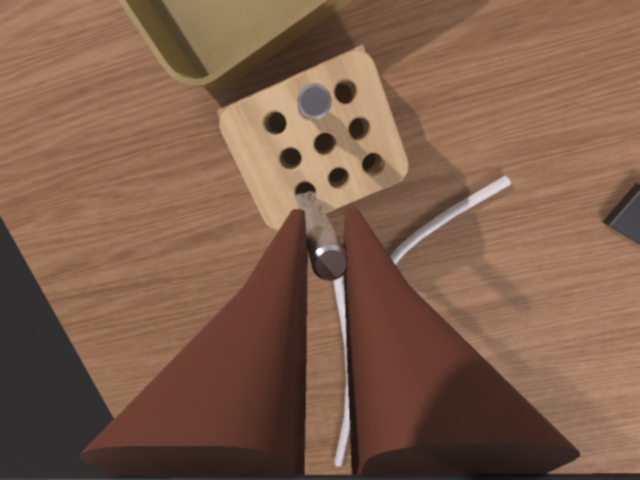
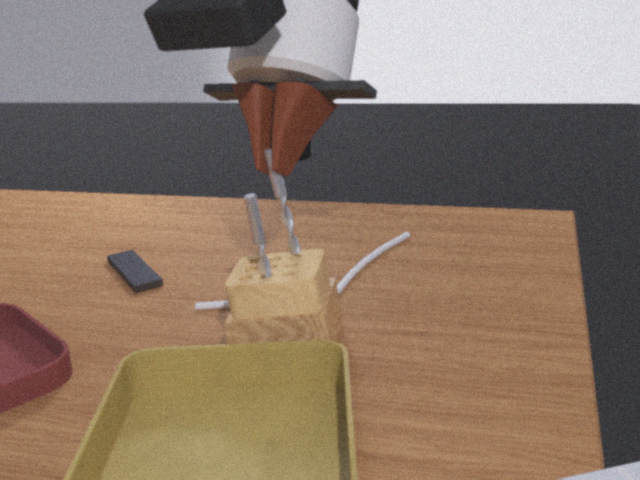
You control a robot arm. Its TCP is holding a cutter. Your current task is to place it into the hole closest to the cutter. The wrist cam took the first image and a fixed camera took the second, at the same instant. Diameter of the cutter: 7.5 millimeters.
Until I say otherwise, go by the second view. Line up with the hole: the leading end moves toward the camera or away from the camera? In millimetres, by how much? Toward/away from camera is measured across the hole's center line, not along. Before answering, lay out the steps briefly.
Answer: Leading end at [295, 252], hole at [295, 256]
Gap along the axis ≈ 2.2 mm
Pushed straight in, it lands at [296, 255]
Its miss has a component of 0.6 px away from the camera
Scale that way ≈ 0.56 px/mm
Offset = 0.6 / 0.56 = 1.1 mm
So: 1.1 mm toward

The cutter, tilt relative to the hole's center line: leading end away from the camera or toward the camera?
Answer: toward

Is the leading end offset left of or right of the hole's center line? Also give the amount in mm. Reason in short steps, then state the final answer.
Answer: Leading end at [295, 252], hole at [295, 256]
Gap along the axis ≈ 2.2 mm
Pushed straight in, it lands at [296, 255]
Its miss has a component of 1.3 px right
Scale that way ≈ 1.57 px/mm
Offset = 1.3 / 1.57 = 0.8 mm
So: 0.8 mm right

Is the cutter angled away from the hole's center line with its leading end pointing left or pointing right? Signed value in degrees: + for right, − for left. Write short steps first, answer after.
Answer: Leading end at [295, 252]
50 mm back along its center line: [276, 178]
If it were straight, that would be at [281, 177]
The difference has a component of 4.4 px left
At about 1.62 px/mm, that's 4.4 / 1.62 = 2.7 mm
Its rear end leans asin(2.7 / 50) = 3° that way, so its leading end points right
So: +3
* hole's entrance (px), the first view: [305, 192]
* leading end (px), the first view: [305, 197]
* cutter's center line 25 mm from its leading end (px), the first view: [311, 213]
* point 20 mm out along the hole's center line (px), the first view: [306, 204]
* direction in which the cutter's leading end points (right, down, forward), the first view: [-0.11, -0.29, 0.95]
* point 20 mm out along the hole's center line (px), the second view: [289, 227]
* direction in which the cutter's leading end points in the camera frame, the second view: [0.22, 0.92, 0.31]
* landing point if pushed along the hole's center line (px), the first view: [305, 196]

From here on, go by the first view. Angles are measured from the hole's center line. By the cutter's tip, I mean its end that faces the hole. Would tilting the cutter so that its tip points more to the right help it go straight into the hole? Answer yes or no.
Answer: yes
